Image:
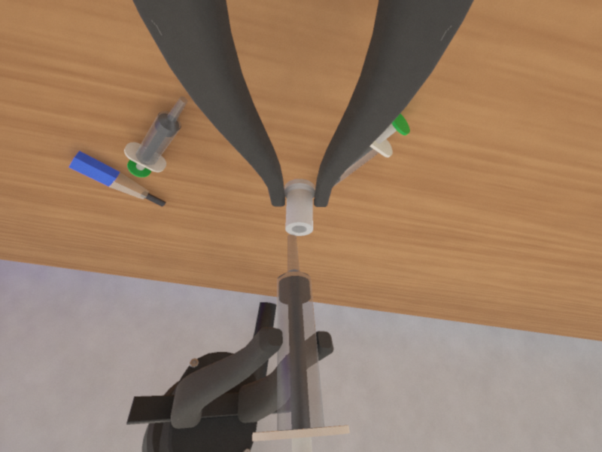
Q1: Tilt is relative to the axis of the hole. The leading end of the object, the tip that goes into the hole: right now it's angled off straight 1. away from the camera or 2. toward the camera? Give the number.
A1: 1
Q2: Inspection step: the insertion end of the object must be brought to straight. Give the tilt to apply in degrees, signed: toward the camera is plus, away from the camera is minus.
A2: 9°
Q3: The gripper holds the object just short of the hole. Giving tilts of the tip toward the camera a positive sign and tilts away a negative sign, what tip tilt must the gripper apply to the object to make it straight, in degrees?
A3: +9°
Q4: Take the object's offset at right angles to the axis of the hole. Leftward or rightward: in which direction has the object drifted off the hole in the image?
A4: Leftward
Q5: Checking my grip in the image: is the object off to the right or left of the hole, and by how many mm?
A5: Left, 3.0 mm
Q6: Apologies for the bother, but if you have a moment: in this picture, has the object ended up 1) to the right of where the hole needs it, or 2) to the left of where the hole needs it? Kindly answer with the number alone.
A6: 2
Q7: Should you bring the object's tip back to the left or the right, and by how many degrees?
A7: The right, 4°
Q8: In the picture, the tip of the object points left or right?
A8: left
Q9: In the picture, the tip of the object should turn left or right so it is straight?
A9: right
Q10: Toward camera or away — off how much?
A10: 3.1 mm toward the camera.
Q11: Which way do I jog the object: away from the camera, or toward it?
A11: away
